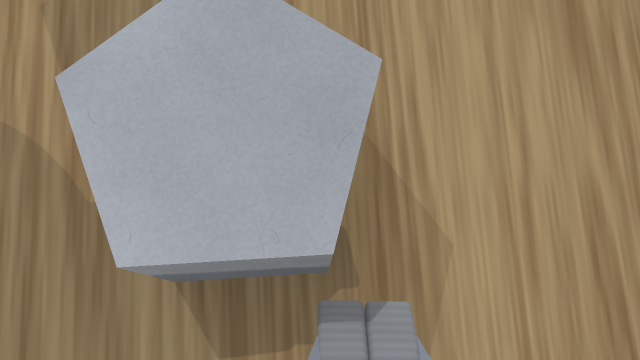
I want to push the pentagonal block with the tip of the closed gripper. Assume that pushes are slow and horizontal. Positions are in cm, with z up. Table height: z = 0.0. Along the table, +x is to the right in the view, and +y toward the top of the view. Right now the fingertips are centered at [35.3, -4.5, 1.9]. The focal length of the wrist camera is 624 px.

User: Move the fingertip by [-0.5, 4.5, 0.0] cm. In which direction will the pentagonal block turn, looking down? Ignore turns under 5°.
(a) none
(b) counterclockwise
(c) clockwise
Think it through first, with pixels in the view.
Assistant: The push goes from [363, 321] to [336, 108].
In the view, it goes mostly up.
The center of mass is at [236, 151].
The push's line passes right of the center of mass.
Pushing up, right of the center of mass, turns it counterclockwise.
Answer: b

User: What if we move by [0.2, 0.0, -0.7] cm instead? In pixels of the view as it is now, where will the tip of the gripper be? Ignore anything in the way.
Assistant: [369, 321]
